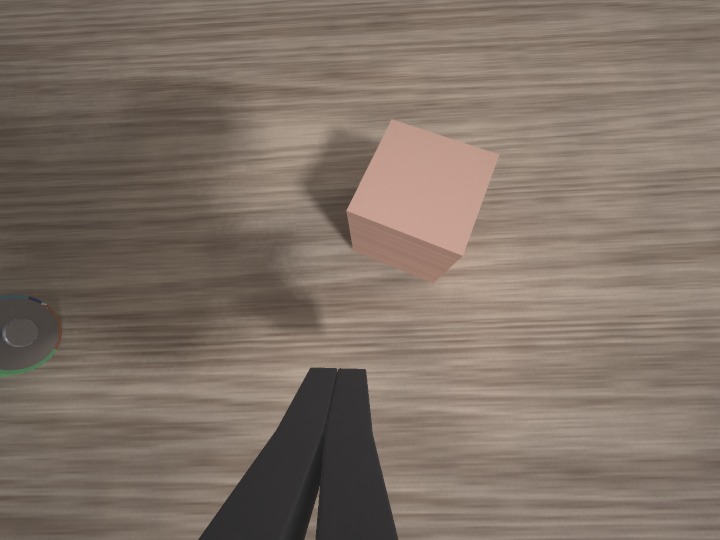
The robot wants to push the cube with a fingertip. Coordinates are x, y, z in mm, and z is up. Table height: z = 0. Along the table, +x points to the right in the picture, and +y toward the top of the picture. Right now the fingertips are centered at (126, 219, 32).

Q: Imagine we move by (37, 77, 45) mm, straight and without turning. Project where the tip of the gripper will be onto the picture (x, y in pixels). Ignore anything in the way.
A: (479, 65)

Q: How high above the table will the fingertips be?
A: 77 mm

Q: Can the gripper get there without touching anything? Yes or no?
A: Yes

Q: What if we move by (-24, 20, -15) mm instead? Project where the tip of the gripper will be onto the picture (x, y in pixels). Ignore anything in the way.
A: (283, 326)

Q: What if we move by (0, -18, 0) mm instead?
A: (336, 446)
